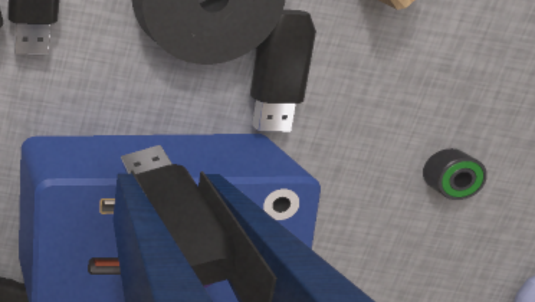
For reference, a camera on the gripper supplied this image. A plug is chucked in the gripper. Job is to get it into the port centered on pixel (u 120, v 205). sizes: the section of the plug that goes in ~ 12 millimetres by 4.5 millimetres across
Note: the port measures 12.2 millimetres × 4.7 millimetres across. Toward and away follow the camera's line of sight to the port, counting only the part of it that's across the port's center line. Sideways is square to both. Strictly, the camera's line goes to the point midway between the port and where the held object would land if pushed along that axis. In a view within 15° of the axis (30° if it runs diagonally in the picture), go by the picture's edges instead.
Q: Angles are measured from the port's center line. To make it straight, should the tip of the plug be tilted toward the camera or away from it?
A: The tip should be tilted 3.0° away from the camera.
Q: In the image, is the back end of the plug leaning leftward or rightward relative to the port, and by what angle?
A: Leftward, 3.6°
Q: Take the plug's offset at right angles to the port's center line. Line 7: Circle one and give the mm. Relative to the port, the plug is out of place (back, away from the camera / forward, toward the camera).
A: Forward, toward the camera, 25 mm
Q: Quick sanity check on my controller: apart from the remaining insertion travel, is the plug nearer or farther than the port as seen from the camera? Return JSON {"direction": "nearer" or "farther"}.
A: {"direction": "nearer"}
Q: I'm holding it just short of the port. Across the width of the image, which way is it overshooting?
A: To the right.
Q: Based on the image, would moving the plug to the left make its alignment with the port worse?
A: No
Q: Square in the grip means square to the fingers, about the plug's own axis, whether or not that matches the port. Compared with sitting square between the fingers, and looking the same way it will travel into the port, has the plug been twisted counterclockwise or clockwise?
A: counterclockwise
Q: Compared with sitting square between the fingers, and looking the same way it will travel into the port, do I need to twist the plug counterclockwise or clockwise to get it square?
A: clockwise
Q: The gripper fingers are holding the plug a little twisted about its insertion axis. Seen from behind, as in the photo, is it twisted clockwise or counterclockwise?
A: Counterclockwise
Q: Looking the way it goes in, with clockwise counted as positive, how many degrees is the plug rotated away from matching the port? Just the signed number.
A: -19.6
